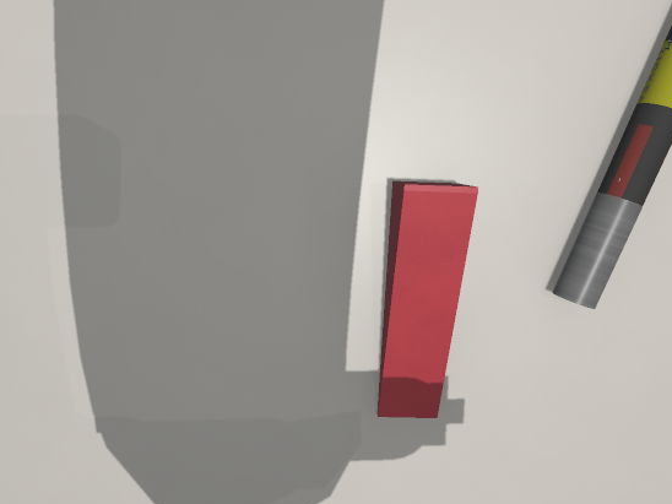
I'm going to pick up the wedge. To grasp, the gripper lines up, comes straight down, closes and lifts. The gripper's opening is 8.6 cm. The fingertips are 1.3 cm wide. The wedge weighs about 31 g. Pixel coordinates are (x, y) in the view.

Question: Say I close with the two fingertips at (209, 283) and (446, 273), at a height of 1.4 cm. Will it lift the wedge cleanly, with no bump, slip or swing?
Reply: No.
